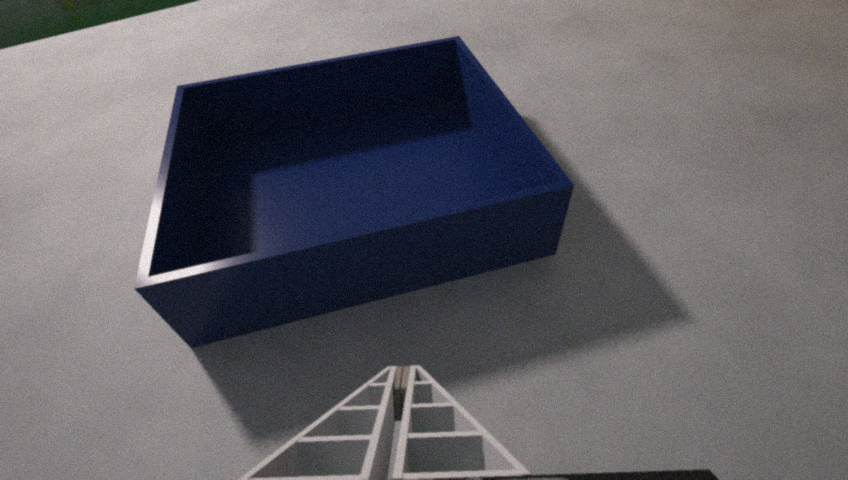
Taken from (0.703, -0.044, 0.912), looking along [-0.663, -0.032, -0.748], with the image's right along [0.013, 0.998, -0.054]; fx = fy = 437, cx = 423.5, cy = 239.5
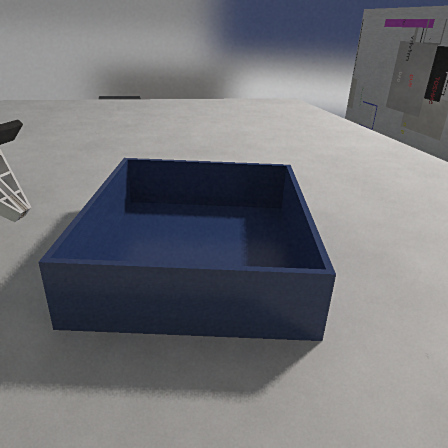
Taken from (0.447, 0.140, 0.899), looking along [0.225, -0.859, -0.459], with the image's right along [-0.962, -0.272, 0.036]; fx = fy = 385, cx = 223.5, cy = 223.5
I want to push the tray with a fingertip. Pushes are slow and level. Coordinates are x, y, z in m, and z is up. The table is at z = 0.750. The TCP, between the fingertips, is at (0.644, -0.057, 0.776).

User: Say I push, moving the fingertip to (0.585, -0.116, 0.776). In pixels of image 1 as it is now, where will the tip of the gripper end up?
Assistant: (264, 251)

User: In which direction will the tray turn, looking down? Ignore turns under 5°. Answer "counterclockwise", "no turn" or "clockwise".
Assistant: clockwise
